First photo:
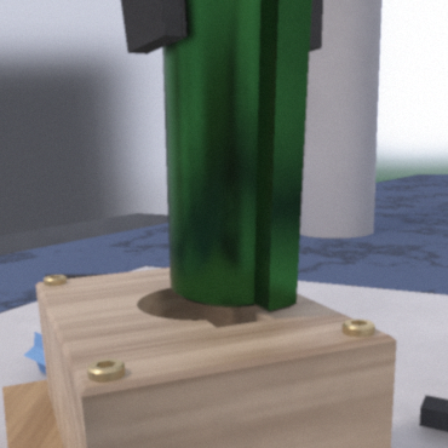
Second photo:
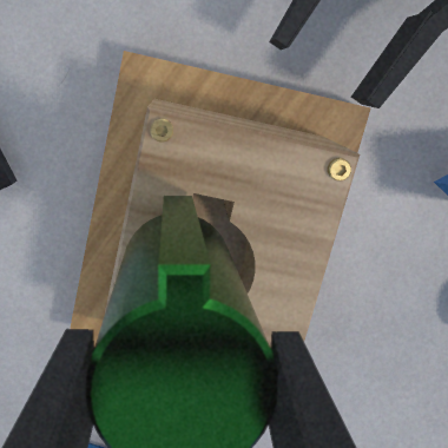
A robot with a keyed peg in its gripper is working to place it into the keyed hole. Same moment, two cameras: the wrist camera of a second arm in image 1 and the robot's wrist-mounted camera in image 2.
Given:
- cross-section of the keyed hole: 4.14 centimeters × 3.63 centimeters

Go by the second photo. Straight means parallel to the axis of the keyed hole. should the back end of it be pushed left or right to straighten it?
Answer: left
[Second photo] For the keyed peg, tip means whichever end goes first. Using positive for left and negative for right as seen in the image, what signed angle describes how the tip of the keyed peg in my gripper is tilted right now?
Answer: 2°
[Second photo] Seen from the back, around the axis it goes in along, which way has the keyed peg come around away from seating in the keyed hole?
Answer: Counterclockwise
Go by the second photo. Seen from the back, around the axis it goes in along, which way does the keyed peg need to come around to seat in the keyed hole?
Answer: Clockwise
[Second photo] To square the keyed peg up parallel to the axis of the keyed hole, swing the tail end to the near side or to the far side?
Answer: Far side
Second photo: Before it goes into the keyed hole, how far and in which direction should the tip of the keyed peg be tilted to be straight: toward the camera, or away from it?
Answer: 5° toward the camera
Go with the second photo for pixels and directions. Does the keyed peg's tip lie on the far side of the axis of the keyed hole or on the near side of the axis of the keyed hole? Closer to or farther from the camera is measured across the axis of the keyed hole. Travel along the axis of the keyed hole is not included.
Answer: Near side
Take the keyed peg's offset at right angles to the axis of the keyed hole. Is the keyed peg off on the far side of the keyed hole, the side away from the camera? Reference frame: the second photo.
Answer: No
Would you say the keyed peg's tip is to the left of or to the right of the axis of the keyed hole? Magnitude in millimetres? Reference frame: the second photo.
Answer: Left, 6 mm
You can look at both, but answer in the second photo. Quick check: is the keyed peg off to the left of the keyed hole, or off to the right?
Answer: It's off to the left.
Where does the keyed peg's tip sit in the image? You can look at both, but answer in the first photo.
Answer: (231, 287)
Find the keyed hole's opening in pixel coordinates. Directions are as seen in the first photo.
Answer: (206, 299)
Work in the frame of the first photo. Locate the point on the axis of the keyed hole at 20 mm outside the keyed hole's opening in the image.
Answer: (203, 223)
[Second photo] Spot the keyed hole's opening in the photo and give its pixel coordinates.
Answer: (196, 268)
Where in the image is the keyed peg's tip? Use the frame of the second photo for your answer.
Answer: (176, 264)
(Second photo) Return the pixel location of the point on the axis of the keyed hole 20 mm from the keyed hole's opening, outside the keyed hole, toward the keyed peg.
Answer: (199, 299)
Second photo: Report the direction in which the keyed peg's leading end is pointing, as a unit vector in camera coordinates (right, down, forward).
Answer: [-0.05, -0.11, 0.99]
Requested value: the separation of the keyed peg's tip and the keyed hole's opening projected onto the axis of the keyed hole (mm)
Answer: 3 mm
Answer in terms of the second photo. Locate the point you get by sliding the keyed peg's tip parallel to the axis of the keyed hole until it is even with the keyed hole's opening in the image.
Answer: (176, 260)
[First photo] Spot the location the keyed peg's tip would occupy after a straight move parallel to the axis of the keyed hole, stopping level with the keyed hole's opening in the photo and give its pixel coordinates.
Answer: (231, 298)
